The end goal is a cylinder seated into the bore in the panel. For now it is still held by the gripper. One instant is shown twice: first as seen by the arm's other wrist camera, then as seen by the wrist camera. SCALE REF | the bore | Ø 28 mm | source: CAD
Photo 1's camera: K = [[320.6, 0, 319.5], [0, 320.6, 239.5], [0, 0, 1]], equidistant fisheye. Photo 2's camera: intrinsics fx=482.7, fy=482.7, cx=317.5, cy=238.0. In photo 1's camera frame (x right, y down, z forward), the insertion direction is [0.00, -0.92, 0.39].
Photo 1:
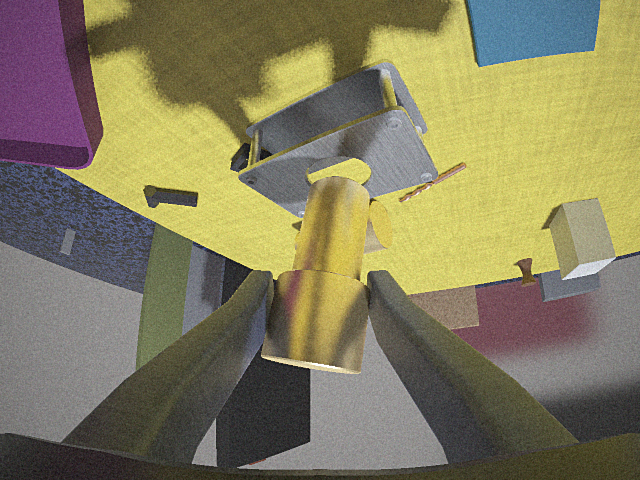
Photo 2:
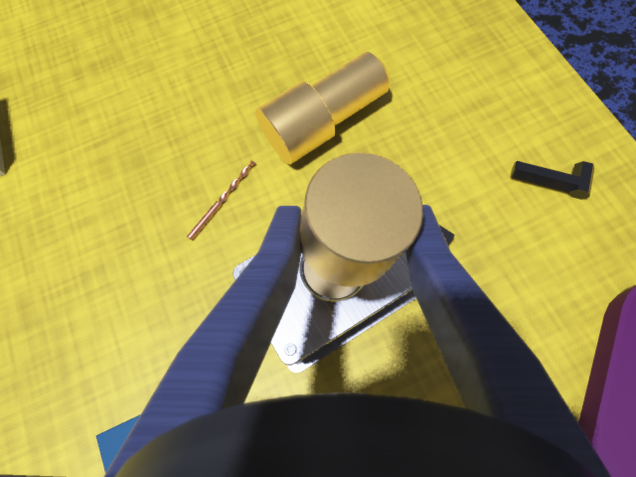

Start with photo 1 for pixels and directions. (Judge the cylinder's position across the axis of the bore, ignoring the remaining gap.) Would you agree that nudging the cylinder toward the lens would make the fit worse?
Yes
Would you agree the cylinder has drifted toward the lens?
Yes
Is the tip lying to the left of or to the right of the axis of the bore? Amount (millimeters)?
0.1 mm right
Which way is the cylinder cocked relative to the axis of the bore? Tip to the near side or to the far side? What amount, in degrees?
3 deg to the far side
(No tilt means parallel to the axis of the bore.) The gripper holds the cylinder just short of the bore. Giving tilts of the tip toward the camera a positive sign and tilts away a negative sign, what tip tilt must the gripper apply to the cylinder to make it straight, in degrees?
+3°
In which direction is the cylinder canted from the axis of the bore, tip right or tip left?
Right
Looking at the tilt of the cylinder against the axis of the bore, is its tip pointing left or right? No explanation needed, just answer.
Right
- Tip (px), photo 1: (339, 191)
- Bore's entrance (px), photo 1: (339, 177)
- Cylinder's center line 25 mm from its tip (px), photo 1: (330, 247)
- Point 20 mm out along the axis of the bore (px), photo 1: (340, 218)
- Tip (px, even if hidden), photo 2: (333, 269)
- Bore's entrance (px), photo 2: (333, 267)
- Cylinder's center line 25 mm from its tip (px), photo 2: (342, 251)
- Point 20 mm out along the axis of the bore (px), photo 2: (332, 251)
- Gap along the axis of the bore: 9.6 mm
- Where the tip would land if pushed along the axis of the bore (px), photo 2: (334, 276)
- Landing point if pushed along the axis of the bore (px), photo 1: (339, 172)
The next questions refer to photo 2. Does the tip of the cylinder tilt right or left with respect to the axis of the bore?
Left
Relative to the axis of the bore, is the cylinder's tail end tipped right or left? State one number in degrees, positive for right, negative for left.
9
